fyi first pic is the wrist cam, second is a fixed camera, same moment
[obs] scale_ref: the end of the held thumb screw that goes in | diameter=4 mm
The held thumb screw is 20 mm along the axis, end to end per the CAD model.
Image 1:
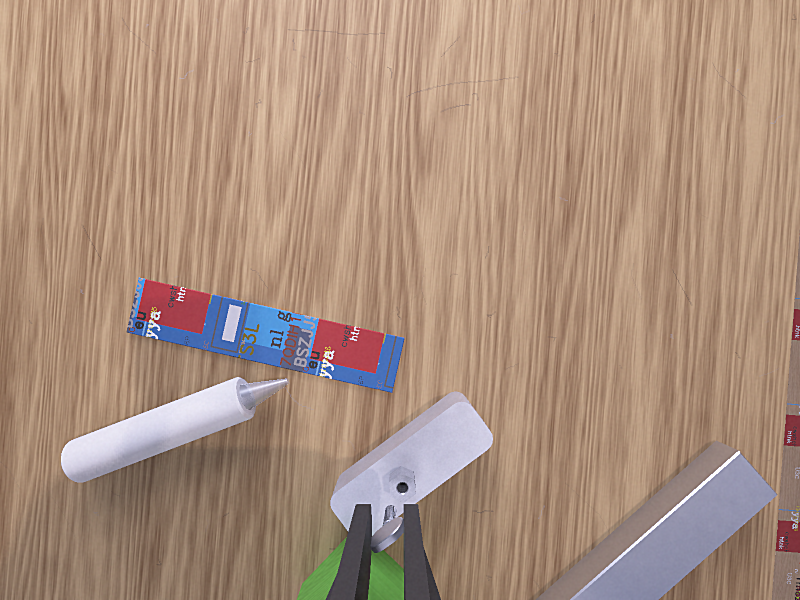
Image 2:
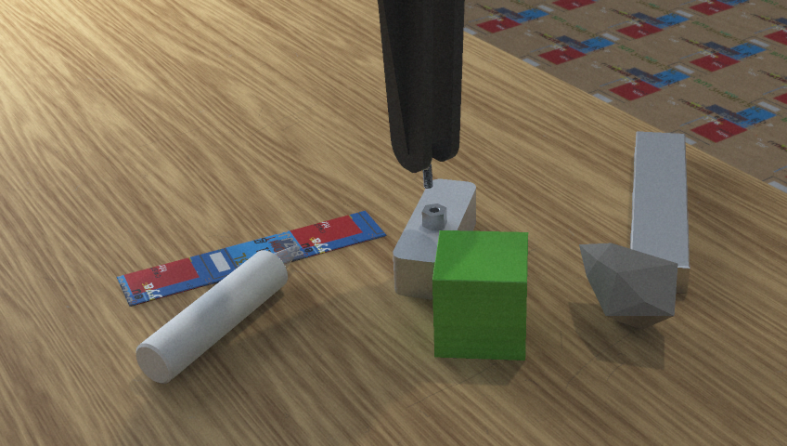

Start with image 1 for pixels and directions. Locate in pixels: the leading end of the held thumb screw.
(390, 510)

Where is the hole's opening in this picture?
(402, 488)

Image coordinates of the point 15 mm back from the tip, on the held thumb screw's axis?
(387, 534)

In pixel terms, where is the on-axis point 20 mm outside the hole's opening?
(402, 514)

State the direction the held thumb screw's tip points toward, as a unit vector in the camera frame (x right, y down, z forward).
[0.05, -0.02, 1.00]

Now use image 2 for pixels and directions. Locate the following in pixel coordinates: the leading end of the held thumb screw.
(428, 186)

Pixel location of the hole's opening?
(434, 209)

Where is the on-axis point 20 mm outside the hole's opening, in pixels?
(433, 169)

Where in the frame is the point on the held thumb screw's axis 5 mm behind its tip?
(427, 176)

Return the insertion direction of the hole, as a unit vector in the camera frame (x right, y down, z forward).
[0.04, 0.85, 0.52]

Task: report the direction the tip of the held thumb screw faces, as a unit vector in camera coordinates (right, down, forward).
[0.07, 0.83, 0.56]

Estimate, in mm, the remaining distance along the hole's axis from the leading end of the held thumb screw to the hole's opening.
14 mm

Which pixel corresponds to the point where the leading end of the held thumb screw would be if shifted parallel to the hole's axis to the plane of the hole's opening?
(429, 214)

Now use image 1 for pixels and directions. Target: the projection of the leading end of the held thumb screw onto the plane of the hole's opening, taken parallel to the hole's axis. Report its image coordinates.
(391, 492)

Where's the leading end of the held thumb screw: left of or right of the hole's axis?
left

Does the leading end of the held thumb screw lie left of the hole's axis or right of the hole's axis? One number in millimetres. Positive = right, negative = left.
-4

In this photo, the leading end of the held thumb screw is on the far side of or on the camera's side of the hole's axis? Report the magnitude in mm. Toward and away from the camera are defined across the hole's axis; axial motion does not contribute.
far side, 2 mm

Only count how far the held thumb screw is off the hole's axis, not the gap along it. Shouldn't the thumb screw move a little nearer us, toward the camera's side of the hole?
Yes

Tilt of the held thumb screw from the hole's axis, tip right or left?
right

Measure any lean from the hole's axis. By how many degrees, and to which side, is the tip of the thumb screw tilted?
3° to the right

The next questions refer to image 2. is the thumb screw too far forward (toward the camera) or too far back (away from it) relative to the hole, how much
too far forward, 4 mm
